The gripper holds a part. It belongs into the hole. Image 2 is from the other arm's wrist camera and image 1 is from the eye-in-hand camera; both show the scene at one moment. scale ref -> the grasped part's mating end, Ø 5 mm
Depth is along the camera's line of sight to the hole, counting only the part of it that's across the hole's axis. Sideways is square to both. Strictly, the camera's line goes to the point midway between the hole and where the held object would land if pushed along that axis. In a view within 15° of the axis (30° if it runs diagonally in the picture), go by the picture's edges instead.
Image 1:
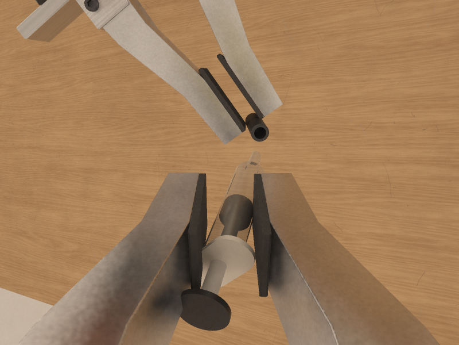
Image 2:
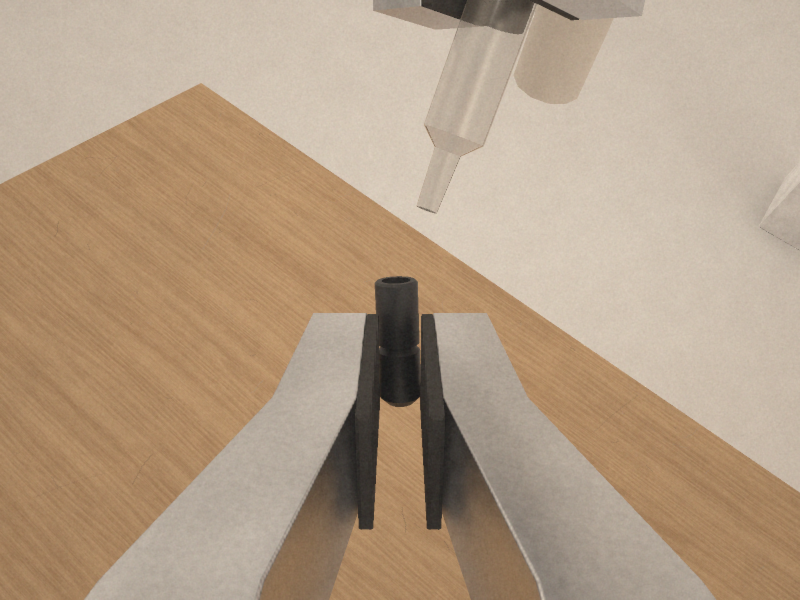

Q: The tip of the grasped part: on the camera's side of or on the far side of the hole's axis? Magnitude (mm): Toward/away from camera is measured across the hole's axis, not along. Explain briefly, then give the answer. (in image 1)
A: Image 1: tip at [256, 155], hole at [260, 133]
Image 2: tip at [426, 209], hole at [396, 280]
Let g be the gap along the axis, d the offset away from image 1's camera, and s the offset to the right in image 1
s ≈ -5.5 mm
In image 1 it looks 7.1 mm out along the axis: 0.31 g + 0.95 d + 0.06 s = 7.1
In image 2 it looks 12.7 mm out along the axis: 0.98 g + 0.21 d + 0.04 s = 12.7
Solving: g = 12.4 mm, d = 3.8 mm
=> far side, 3.8 mm
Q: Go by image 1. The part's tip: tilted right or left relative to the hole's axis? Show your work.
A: Tip at [256, 155]
50 mm back along its center line: [226, 241]
If it were straight, that would be at [282, 214]
The difference has a component of 63.7 px left
At about 3.49 px/mm, that's 63.7 / 3.49 = 18.3 mm
Its rear end leans asin(18.3 / 50) = 21° that way, so its tip points right
=> right
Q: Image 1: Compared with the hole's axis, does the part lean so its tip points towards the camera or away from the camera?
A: towards
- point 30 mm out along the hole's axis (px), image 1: [273, 155]
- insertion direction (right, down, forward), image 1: [-0.07, -0.37, 0.93]
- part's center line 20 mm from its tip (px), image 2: [466, 101]
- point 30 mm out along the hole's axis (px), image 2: [389, 109]
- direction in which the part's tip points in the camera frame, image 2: [-0.33, 0.91, 0.24]
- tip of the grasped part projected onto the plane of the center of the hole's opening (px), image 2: [428, 275]
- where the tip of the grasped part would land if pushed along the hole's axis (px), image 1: [252, 146]
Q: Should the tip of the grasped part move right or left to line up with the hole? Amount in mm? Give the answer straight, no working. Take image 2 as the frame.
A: left, 6.0 mm
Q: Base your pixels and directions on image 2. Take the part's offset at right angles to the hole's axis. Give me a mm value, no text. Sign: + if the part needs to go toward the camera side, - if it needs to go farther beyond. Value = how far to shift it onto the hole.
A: 3.0
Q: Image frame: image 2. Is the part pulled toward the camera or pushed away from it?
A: pushed
